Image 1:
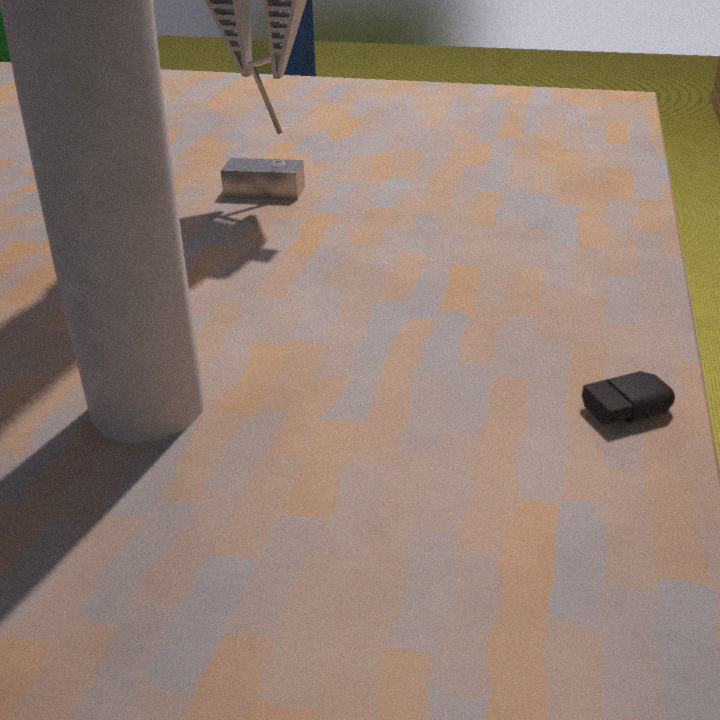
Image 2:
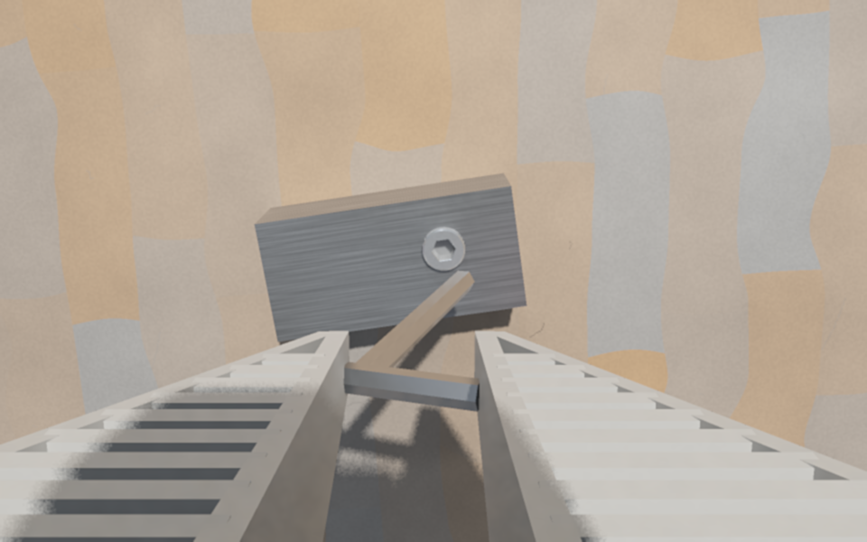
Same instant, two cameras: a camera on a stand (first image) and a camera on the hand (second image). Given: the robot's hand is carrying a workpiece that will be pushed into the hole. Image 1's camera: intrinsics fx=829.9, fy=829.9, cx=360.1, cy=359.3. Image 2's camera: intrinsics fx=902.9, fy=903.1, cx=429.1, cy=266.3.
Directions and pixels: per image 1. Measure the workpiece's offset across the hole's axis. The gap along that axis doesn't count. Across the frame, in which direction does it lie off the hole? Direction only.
right
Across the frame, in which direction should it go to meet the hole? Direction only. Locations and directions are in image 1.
left
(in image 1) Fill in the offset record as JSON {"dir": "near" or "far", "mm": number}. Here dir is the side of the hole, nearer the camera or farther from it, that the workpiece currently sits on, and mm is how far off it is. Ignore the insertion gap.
{"dir": "near", "mm": 2.5}
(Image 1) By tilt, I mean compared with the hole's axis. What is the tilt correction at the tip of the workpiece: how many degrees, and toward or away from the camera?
5° away from the camera
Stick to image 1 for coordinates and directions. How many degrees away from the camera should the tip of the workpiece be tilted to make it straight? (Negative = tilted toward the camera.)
5°
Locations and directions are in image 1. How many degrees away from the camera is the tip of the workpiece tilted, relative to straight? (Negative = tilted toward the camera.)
-5°
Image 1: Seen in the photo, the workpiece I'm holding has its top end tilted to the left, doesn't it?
Yes
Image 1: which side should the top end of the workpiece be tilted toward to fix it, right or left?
right
